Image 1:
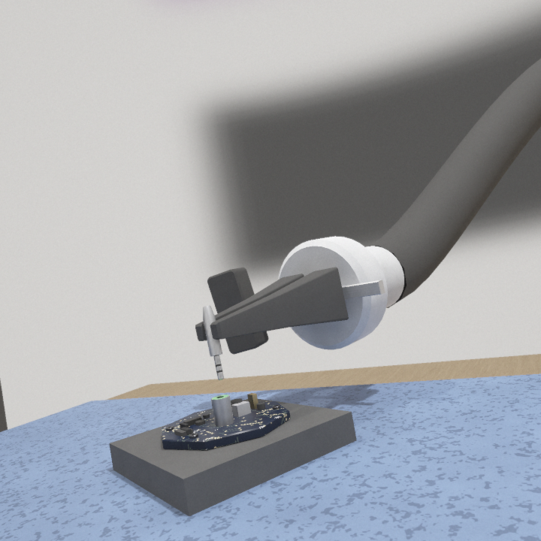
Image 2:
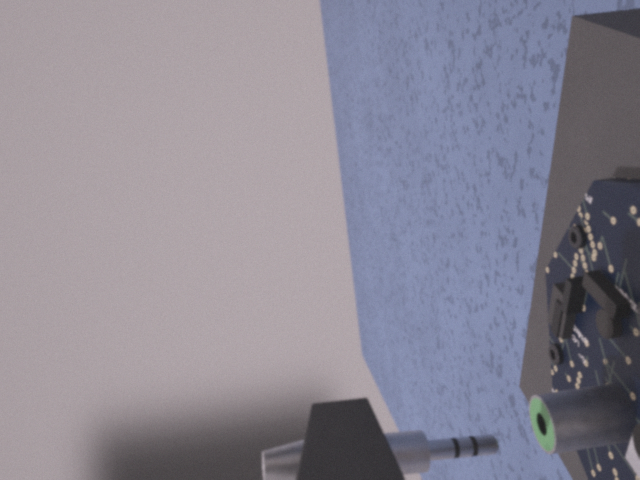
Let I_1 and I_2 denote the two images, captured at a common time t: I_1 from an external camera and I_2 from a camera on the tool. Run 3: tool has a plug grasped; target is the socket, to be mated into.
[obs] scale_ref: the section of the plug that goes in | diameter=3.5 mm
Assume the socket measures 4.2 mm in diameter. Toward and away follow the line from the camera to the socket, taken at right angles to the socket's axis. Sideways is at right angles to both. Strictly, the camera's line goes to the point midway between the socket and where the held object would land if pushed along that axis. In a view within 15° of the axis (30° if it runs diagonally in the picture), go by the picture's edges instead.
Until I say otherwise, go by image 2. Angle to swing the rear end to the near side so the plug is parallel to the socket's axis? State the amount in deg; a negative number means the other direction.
-9

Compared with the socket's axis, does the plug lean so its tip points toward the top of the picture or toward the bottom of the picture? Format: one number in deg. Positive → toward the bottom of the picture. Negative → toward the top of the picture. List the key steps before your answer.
Tip at [495, 444]
30 mm back along its center line: [336, 459]
If it were straight, that would be at [334, 469]
The difference has a component of 10.0 px toward the top of the picture
At about 6.06 px/mm, that's 10.0 / 6.06 = 1.7 mm
Its rear end leans asin(1.7 / 30) = 3° that way, so its tip points toward the bottom of the picture
=> 3
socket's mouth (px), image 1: [220, 397]
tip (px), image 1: [221, 379]
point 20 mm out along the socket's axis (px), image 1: [214, 362]
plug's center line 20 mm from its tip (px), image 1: [214, 344]
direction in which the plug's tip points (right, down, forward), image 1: [0.22, 0.96, -0.19]
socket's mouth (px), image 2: [541, 424]
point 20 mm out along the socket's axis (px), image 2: [437, 440]
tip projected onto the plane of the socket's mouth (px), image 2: [545, 436]
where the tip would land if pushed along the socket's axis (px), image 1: [224, 396]

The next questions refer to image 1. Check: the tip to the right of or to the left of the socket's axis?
right

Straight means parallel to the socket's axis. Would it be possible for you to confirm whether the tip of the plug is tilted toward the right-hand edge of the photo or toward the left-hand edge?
It is tilted toward the right-hand edge.

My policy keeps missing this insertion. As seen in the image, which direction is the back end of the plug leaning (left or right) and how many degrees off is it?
Left, 2 degrees
